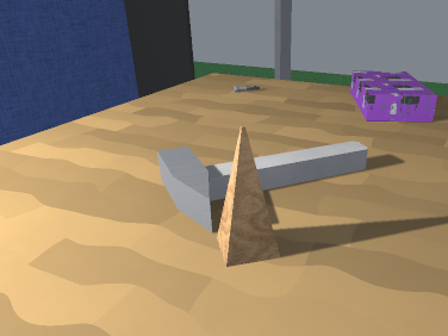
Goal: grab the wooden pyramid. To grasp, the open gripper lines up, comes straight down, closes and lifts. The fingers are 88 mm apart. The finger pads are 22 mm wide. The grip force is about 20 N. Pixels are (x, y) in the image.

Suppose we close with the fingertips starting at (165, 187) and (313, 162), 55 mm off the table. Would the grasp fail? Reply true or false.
false
